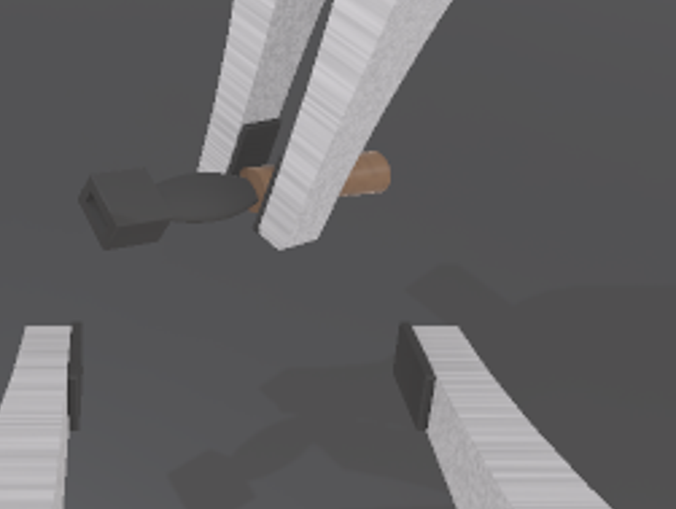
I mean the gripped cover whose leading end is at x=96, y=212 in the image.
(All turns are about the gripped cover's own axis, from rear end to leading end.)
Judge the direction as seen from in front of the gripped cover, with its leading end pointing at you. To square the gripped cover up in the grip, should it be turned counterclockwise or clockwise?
Counterclockwise

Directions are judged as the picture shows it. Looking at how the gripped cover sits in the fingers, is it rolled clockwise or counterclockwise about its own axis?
Clockwise

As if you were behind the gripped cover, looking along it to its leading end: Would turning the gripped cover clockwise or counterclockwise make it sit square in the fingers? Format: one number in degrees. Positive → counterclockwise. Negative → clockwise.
-17

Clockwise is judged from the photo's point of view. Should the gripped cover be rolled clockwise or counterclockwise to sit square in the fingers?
Counterclockwise
